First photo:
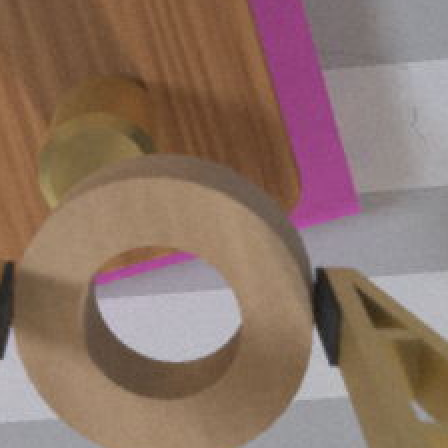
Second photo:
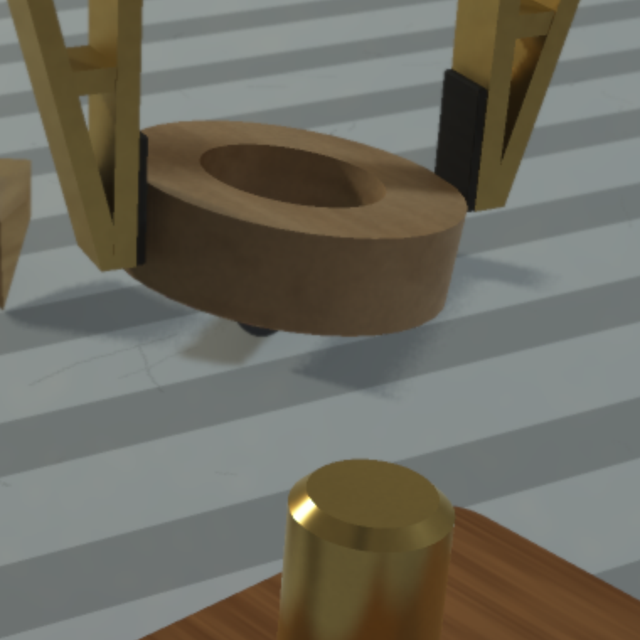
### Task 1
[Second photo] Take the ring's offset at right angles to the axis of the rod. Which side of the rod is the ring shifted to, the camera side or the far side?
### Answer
The far side, 0.6 mm.

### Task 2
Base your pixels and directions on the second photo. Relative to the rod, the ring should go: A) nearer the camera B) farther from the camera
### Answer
A

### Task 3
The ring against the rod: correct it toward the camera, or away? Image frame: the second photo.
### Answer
toward the camera

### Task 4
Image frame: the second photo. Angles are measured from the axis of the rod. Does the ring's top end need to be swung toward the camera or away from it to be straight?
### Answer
The top end needs to be swung toward the camera.

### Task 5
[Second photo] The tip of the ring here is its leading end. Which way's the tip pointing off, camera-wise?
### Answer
Toward the camera.

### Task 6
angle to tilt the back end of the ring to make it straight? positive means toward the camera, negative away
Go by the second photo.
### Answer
+4°

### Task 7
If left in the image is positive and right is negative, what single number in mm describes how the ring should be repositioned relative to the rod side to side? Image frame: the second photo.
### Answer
-13.3 mm

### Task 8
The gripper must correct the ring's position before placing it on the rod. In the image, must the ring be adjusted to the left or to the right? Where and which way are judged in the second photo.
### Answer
To the right

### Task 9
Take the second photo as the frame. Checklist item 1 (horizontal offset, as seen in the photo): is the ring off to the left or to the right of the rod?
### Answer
Left

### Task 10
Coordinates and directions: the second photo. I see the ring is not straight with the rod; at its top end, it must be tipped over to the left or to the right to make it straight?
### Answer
It must be tipped to the left.
